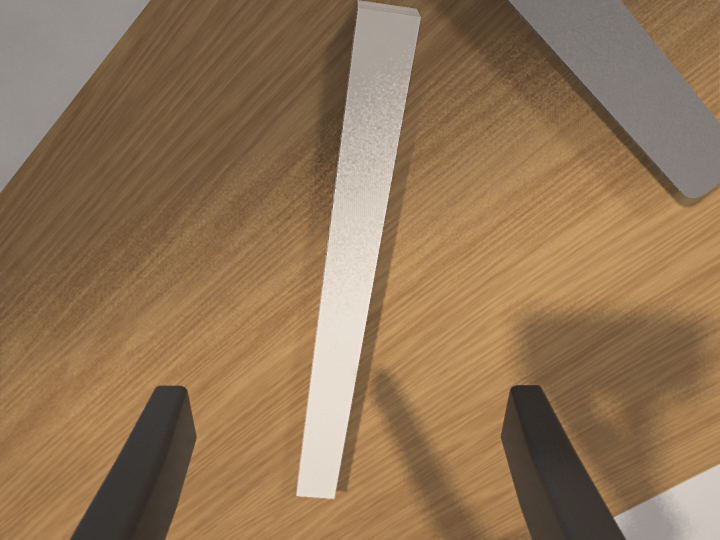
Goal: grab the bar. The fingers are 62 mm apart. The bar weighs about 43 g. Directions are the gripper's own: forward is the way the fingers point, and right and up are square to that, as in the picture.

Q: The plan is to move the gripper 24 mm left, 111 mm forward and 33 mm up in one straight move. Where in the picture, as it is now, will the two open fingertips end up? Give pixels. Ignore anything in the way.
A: (177, 84) and (370, 86)

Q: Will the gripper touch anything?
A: Yes.

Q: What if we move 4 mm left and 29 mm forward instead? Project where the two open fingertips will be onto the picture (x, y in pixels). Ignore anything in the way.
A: (202, 324) and (462, 324)

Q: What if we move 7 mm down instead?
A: (197, 439) and (500, 438)

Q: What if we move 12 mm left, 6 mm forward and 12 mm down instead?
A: (149, 436) and (435, 435)

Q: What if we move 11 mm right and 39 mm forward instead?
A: (268, 298) and (512, 299)

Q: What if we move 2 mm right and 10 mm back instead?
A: (192, 457) and (529, 456)
